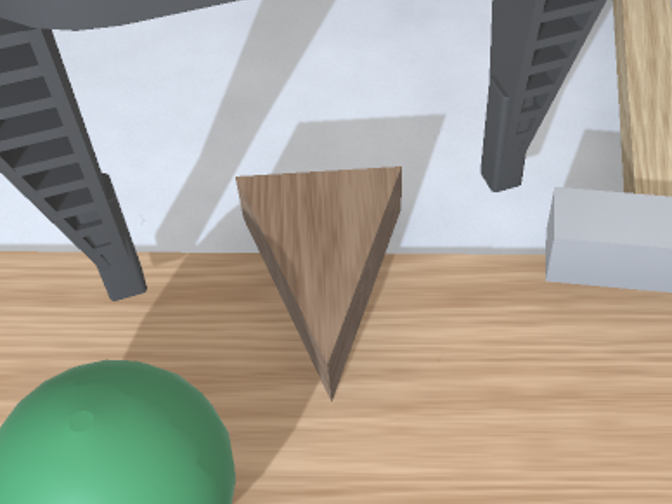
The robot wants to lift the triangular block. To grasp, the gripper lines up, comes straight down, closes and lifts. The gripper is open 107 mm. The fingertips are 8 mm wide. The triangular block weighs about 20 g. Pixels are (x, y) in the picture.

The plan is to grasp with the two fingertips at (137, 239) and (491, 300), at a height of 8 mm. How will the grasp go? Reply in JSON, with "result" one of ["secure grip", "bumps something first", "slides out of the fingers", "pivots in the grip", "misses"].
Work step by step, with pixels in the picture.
Way in: clear.
The fingers overlap it by 11 mm from their tips.
Width at the pads: 33 mm
Once gripped, the pads press on it about 20° from head-on.
Weight: about 20 g
Center of mass: (323, 249), 7 mm horizontally from the middle of where it's gripped
The pads can hold that.
Answer: {"result": "secure grip"}
